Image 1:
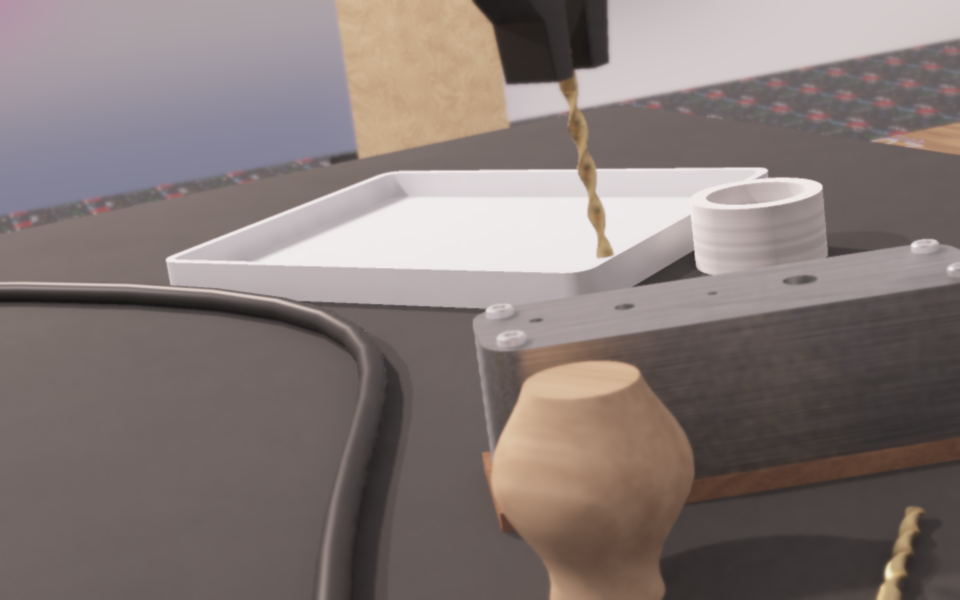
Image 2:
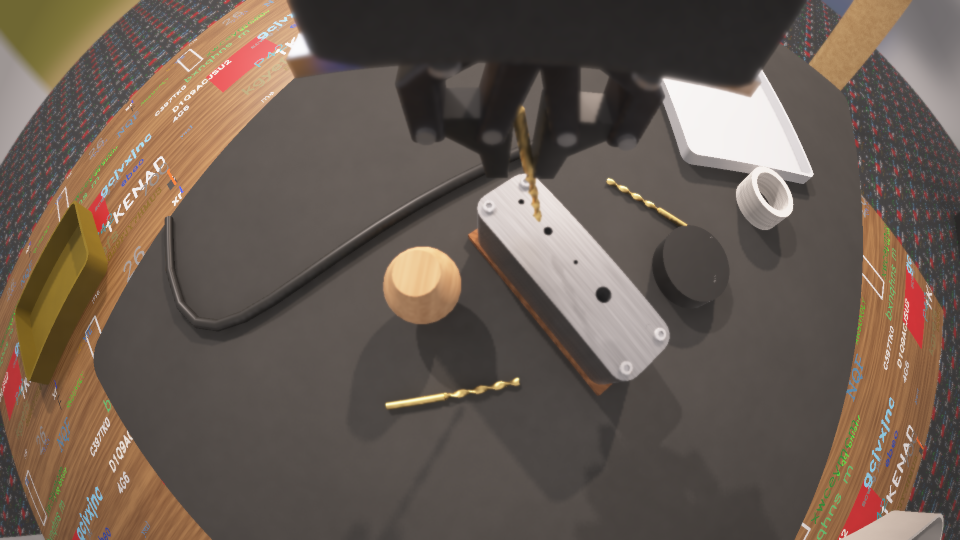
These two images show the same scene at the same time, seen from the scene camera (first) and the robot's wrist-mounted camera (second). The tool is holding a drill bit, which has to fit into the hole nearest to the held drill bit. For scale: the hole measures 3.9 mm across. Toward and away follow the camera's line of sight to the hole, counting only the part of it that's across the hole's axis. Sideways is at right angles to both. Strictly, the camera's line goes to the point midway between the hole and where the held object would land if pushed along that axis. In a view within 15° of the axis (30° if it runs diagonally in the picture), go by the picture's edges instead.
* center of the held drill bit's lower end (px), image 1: (605, 256)
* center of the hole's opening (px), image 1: (624, 306)
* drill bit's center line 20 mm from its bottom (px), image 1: (583, 156)
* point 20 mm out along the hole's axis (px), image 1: (612, 202)
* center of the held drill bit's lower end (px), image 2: (537, 218)
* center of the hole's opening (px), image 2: (548, 231)
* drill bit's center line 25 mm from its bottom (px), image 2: (531, 183)
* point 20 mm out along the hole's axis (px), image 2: (557, 206)
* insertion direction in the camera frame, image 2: [0.00, 0.34, 0.94]
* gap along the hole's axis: 11.4 mm
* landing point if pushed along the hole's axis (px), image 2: (533, 231)
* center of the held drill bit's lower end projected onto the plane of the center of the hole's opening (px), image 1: (612, 316)
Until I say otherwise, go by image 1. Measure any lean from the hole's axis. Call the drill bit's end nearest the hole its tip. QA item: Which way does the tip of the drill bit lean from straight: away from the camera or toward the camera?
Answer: The tip leans 11° away from the camera.
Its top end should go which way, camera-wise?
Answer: Away from the camera.
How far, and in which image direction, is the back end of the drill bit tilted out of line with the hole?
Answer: 5° to the left
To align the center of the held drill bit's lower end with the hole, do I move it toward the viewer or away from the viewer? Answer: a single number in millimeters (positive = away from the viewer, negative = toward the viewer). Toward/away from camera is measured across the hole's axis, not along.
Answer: 5.3
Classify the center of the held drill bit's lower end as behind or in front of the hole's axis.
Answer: in front
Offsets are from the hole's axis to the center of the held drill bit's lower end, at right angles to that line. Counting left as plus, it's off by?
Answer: 2.5 mm
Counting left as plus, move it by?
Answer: -2.5 mm
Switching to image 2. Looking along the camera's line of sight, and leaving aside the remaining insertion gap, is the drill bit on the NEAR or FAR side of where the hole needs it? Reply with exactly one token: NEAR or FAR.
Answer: NEAR
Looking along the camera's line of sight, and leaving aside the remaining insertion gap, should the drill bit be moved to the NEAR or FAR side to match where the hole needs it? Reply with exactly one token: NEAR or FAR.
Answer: FAR
